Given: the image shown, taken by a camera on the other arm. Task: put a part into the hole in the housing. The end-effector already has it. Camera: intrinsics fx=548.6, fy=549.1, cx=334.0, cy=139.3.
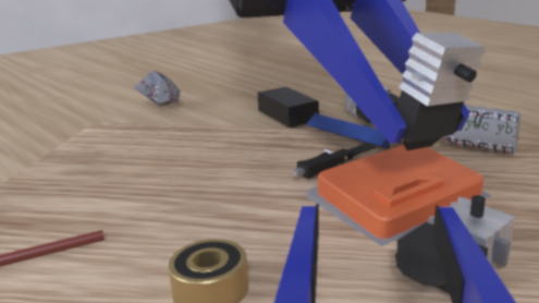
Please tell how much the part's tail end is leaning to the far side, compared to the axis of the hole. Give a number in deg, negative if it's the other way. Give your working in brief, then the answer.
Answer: If it were straight, the part would be seen about 65° from end-on
It's seen about 64° from end-on
Its tail end leans 65 - 64 = 1° to the near side, so its tip points to the far side
Answer: -1
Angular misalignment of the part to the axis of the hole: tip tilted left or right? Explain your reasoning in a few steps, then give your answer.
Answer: Tip at (417, 147)
50 mm back along its center line: (449, 44)
If it were straight, that would be at (430, 41)
The difference has a component of 18.9 px right
At about 2.4 px/mm, that's 18.9 / 2.4 = 7.9 mm
Its tail end leans asin(7.9 / 50) = 9° that way, so its tip points left
Answer: Left
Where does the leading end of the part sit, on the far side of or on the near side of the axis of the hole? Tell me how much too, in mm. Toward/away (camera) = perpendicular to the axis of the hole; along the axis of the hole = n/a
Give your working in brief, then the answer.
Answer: Tip at (417, 147), hole at (410, 184)
Gap along the axis ≈ 18.0 mm
Pushed straight in, it lands at (413, 181)
Its miss has a component of 3.8 px to the far side
Scale that way ≈ 1.03 px/mm
Offset = 3.8 / 1.03 = 3.7 mm
Answer: Far side, 3.7 mm
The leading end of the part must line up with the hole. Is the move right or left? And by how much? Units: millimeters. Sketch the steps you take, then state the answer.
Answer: Tip at (417, 147), hole at (410, 184)
Gap along the axis ≈ 18.0 mm
Pushed straight in, it lands at (413, 181)
Its miss has a component of 3.2 px right
Scale that way ≈ 2.13 px/mm
Offset = 3.2 / 2.13 = 1.5 mm
Answer: Left, 1.5 mm
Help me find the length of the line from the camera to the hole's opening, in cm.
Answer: 26.2 cm
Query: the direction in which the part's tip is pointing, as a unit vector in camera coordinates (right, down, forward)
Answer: [-0.19, 0.87, 0.45]
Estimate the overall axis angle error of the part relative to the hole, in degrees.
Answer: 9°
